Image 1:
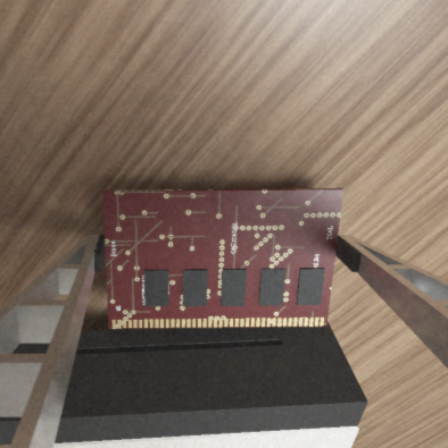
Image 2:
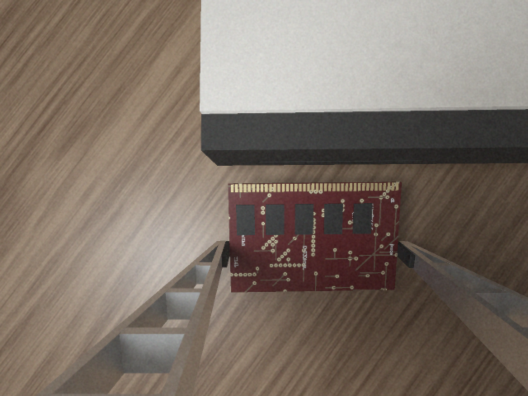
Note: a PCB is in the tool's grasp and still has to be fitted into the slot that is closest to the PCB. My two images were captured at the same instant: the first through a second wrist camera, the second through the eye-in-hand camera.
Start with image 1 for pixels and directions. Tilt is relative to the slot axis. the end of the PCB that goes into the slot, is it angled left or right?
right

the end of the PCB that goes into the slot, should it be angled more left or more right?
left

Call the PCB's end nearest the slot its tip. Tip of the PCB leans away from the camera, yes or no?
No

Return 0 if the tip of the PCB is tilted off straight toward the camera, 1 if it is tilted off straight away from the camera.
0

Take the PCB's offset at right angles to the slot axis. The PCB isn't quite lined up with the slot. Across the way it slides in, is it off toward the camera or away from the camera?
away

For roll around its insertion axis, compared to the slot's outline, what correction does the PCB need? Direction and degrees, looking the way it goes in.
Counterclockwise 3°

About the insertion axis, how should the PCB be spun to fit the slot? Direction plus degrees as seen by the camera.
CCW 3°

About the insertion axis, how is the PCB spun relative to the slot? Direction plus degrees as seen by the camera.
CW 3°

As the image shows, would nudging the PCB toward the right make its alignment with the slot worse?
Yes

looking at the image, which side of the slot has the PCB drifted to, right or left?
right
